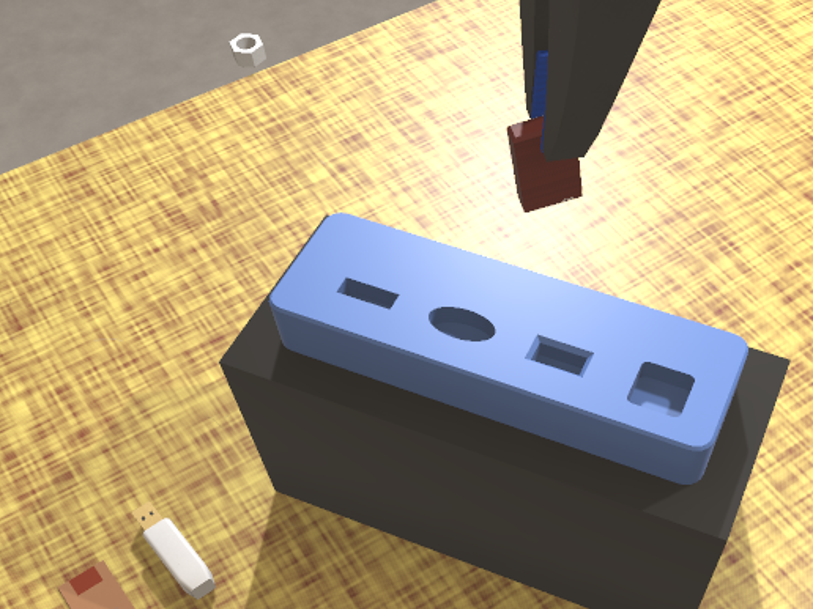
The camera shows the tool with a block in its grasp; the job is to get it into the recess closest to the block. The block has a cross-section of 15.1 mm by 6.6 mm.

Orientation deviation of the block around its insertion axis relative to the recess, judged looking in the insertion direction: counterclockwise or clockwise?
counterclockwise
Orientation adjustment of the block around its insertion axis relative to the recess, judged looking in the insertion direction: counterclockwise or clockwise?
clockwise
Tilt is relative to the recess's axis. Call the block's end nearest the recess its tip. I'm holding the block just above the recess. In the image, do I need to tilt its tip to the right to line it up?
No
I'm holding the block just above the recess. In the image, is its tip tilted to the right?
Yes
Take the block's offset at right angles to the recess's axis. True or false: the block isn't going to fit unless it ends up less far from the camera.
True
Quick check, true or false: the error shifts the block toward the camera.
False
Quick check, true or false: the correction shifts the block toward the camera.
True
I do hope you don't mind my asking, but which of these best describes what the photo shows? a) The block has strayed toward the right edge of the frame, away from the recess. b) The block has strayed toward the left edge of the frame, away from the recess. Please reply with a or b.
b
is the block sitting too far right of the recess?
no
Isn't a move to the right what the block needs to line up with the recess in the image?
Yes
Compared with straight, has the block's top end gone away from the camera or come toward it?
Away
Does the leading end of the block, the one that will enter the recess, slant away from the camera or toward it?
toward
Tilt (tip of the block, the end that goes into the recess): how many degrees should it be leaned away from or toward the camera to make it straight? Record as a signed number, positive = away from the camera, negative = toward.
2.7°
